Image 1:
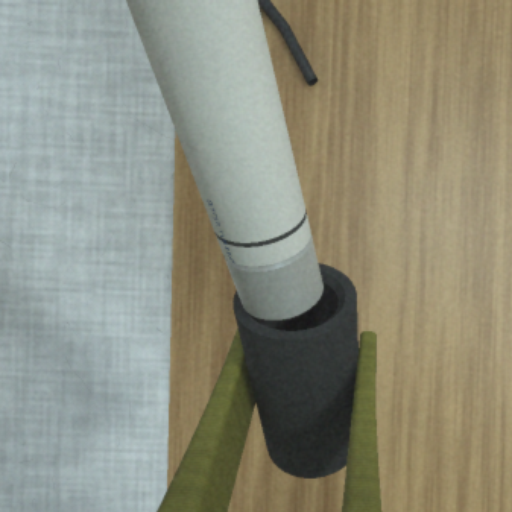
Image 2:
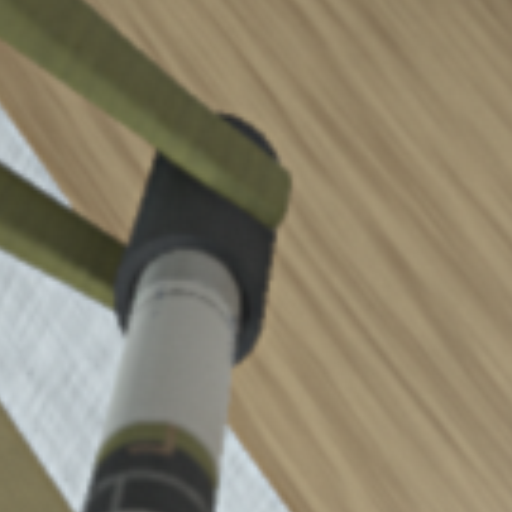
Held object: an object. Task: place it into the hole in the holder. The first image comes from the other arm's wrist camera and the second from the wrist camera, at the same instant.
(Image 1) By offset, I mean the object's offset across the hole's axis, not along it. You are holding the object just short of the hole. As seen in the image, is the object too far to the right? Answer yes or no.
No

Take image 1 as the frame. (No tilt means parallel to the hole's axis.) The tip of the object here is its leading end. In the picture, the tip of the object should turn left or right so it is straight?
left
